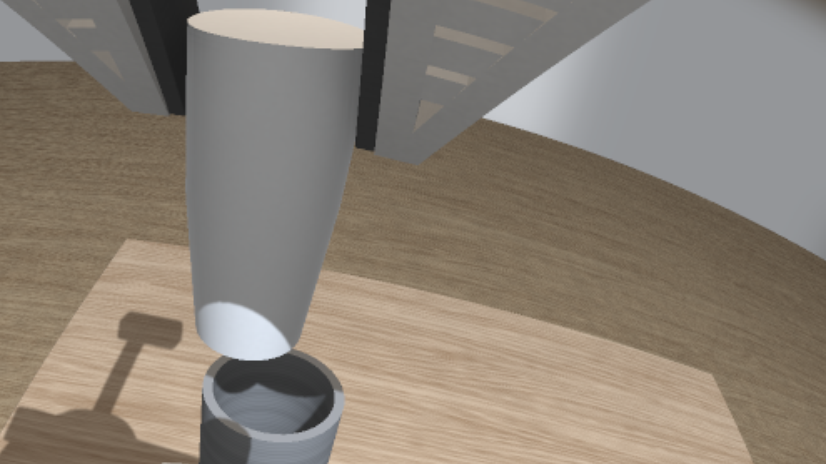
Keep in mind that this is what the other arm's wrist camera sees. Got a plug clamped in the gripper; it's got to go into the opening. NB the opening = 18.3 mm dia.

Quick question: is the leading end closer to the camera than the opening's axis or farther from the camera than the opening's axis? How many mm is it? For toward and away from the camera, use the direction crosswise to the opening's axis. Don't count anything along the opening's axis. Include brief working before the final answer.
Leading end at (248, 325), opening at (274, 389)
Gap along the axis ≈ 10.8 mm
Pushed straight in, it lands at (242, 382)
Its miss has a component of 2.4 px farther from the camera
Scale that way ≈ 4.48 px/mm
Offset = 2.4 / 4.48 = 0.5 mm
So: 0.5 mm farther
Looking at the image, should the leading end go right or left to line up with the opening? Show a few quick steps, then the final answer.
Leading end at (248, 325), opening at (274, 389)
Gap along the axis ≈ 10.8 mm
Pushed straight in, it lands at (242, 382)
Its miss has a component of 32.6 px left
Scale that way ≈ 6.74 px/mm
Offset = 32.6 / 6.74 = 4.8 mm
So: Right
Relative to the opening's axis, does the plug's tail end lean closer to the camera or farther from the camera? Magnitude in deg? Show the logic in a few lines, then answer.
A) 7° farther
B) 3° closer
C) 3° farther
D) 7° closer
If it were straight, the plug would be seen about 54° from end-on
It's seen about 51° from end-on
Its tail end leans 54 - 51 = 3° closer to the camera, so its leading end points farther from the camera
So: B
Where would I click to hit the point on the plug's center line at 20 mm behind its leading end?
(263, 195)
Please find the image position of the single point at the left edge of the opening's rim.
(213, 381)
